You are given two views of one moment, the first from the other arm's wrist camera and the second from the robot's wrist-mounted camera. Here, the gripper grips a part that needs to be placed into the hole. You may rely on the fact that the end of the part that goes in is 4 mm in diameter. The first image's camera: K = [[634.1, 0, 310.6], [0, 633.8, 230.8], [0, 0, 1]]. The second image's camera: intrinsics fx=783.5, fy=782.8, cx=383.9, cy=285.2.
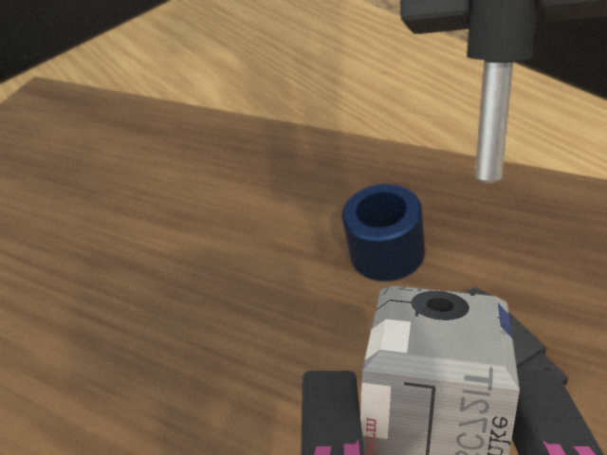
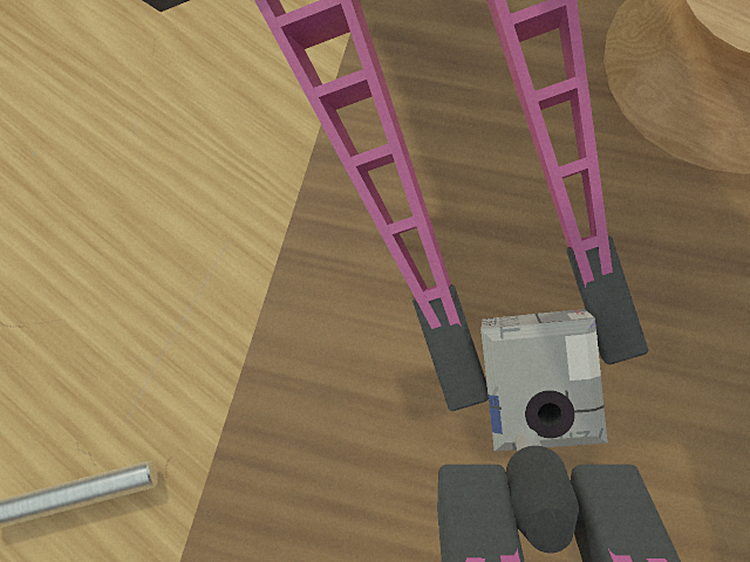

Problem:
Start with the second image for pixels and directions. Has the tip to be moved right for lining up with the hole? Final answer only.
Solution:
Yes
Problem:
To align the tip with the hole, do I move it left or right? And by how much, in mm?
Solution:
Right, 5.4 mm
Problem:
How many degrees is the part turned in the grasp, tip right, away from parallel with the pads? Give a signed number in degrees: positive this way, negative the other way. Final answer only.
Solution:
6
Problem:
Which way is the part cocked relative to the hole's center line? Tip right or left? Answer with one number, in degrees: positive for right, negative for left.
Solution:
-2
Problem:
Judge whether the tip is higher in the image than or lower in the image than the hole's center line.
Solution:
Higher
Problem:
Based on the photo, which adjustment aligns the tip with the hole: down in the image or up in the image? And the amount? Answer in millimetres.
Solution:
Down, 1.3 mm
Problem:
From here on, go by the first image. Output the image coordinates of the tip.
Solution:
(487, 180)
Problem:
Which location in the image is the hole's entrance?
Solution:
(439, 305)
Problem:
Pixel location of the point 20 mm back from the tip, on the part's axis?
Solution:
(500, 41)
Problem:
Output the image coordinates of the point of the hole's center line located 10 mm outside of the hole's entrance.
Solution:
(445, 251)
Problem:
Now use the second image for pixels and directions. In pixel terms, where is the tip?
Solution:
(527, 439)
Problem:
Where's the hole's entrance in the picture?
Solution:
(549, 414)
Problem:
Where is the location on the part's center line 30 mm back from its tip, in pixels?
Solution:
(543, 505)
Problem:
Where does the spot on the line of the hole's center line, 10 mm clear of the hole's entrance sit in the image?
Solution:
(553, 427)
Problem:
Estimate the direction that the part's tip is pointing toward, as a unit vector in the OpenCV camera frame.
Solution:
[0.11, -0.09, 0.99]
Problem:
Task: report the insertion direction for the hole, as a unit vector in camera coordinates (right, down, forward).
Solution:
[0.14, -0.08, 0.99]
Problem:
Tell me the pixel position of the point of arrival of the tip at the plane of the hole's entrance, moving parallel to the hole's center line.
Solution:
(522, 406)
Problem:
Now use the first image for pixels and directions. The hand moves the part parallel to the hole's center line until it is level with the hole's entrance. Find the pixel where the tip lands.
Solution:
(471, 314)
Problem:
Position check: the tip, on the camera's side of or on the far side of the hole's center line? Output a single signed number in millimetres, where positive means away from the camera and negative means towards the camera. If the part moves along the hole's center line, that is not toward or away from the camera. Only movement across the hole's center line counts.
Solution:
-1.7
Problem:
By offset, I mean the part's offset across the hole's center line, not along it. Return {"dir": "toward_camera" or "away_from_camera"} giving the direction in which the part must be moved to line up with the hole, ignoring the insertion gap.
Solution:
{"dir": "away_from_camera"}
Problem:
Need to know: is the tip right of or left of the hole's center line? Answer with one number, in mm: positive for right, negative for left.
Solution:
5.3
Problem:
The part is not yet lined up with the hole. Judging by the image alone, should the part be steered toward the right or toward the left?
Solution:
Toward the left
